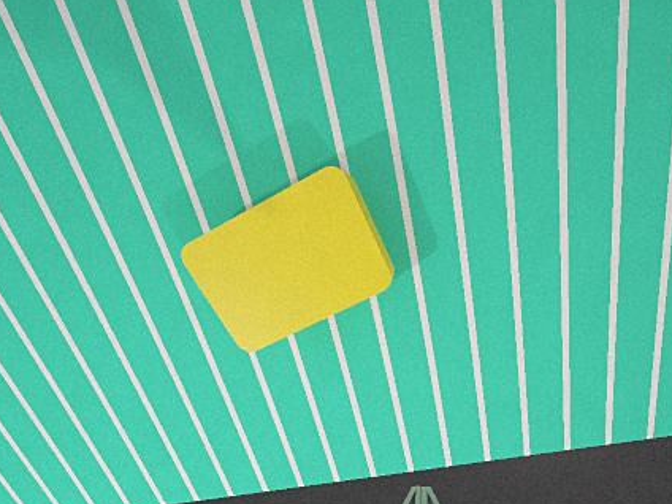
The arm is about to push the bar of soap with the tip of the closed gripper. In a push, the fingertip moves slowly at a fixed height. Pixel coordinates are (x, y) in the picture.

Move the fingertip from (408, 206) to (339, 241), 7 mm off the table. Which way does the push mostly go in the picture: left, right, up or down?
left

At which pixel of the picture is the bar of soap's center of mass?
(294, 265)

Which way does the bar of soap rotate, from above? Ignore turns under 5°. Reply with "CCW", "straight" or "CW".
straight
